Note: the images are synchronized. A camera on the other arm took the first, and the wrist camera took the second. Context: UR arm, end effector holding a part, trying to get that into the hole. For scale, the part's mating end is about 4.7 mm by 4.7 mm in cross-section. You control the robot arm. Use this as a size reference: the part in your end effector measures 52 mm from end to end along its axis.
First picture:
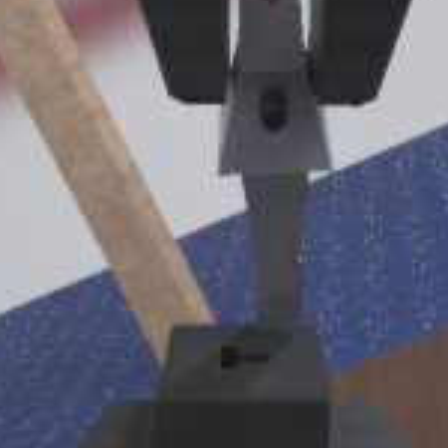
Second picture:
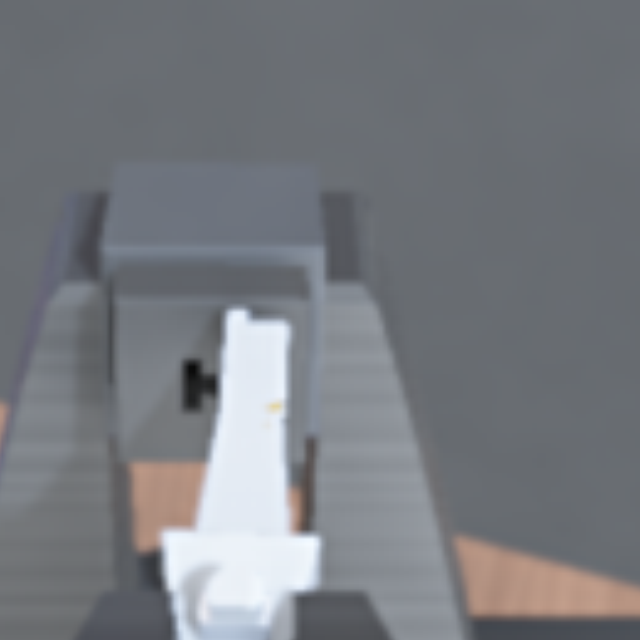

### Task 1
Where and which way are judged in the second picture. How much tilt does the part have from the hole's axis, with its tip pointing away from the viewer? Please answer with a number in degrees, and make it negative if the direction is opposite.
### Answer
-19

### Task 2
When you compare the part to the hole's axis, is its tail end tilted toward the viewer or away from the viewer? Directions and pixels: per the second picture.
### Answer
Away

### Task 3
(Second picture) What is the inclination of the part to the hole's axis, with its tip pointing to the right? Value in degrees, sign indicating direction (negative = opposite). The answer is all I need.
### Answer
+3

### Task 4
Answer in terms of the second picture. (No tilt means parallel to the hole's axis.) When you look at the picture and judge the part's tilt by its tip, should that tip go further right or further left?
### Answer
The tip should go further left.

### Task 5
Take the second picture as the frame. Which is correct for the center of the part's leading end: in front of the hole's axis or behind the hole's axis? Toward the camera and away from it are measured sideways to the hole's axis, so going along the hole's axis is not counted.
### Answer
In front

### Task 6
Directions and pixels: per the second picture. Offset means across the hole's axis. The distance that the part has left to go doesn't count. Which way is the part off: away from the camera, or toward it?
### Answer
toward
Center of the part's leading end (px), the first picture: (279, 316)
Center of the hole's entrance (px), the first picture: (244, 356)
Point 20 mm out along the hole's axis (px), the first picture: (246, 165)
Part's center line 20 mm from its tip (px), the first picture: (274, 162)
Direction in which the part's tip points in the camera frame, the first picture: [0.03, 0.85, 0.52]
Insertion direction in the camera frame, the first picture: [-0.02, 0.98, 0.21]
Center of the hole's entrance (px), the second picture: (211, 385)
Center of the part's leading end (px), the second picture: (258, 328)
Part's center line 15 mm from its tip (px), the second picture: (247, 486)
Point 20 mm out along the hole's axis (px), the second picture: (205, 542)
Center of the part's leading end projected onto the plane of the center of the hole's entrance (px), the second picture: (257, 319)
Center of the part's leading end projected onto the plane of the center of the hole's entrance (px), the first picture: (279, 329)

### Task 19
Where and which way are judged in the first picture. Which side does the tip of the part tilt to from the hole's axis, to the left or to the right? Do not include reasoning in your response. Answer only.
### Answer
Right

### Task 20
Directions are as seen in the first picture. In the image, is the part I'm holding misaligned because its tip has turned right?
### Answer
Yes
